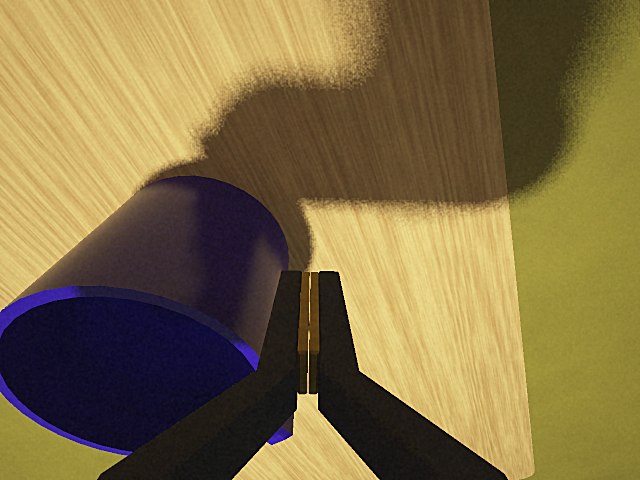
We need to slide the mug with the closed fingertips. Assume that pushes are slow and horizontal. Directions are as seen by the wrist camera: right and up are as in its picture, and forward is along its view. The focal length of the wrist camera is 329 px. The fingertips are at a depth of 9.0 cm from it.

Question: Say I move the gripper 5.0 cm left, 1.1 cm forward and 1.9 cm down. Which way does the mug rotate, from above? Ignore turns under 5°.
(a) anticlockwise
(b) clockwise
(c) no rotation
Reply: a
